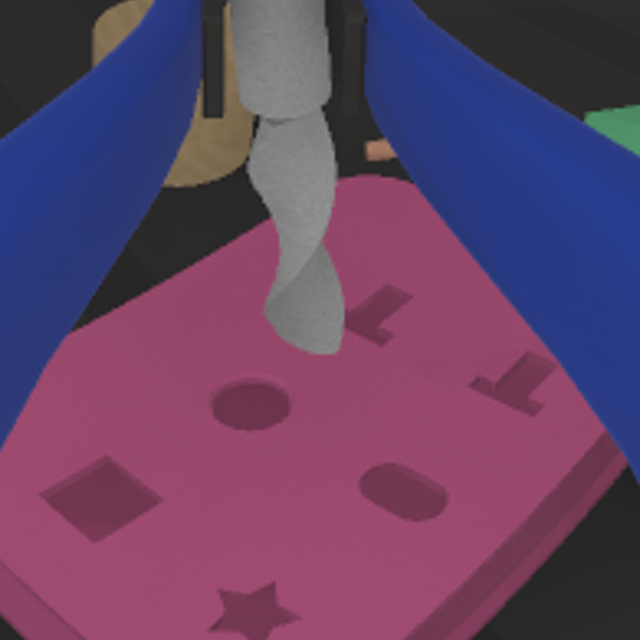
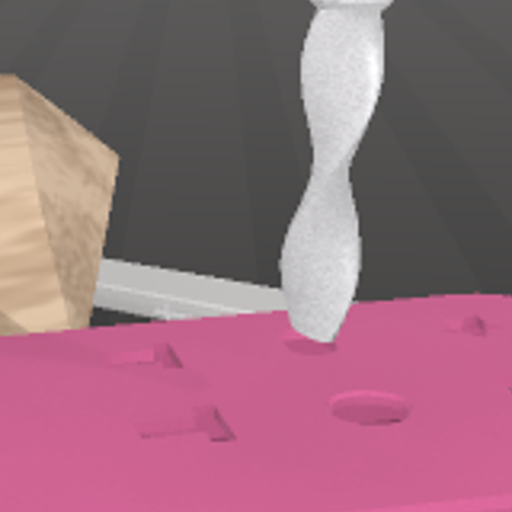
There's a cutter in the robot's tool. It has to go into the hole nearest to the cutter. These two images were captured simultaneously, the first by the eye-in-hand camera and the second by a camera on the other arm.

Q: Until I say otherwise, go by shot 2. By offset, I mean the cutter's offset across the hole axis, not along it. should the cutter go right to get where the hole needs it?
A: yes
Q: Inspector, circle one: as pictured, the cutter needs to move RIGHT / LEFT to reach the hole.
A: Right
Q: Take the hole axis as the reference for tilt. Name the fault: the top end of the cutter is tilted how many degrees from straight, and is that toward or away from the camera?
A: 3 degrees away from the camera
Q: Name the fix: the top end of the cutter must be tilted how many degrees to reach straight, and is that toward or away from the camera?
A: 3 degrees toward the camera
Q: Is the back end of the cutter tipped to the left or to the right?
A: right
